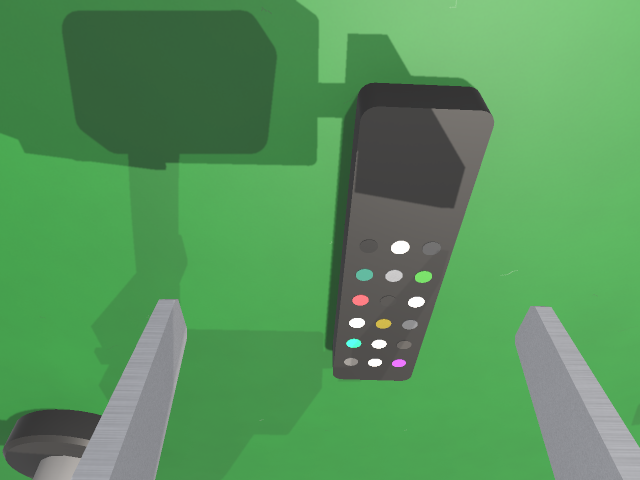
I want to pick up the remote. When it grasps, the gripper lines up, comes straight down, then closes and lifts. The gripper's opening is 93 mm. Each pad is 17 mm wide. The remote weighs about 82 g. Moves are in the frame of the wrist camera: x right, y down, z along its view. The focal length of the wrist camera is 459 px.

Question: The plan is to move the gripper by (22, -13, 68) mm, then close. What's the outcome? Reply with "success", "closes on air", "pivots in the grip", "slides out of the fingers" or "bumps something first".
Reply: success

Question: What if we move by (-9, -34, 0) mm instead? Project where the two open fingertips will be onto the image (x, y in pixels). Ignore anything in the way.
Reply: (150, 189) and (490, 196)
